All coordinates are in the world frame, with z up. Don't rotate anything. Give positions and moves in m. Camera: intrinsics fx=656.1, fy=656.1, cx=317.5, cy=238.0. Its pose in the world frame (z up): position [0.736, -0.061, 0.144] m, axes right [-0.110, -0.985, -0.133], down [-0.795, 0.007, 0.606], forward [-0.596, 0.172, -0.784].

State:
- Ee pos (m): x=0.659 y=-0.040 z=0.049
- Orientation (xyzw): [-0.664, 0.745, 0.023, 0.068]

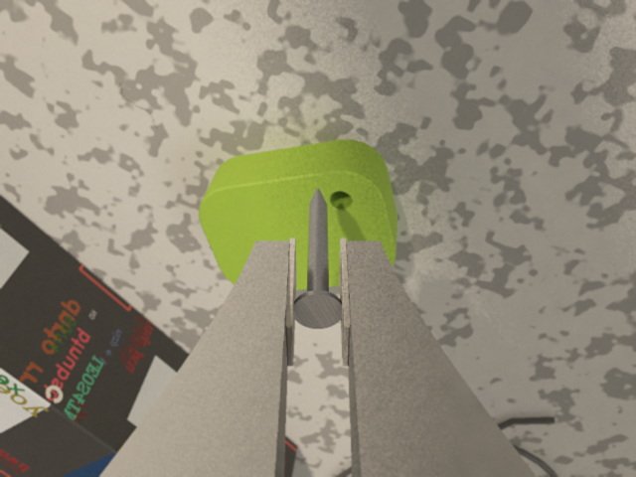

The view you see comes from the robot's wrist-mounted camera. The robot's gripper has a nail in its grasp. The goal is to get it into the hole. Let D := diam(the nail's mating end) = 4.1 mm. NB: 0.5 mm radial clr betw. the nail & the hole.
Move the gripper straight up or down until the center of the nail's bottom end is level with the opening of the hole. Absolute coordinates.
x=0.659 y=-0.040 z=0.041
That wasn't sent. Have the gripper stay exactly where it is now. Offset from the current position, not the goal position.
x=0.000 y=0.000 z=0.000
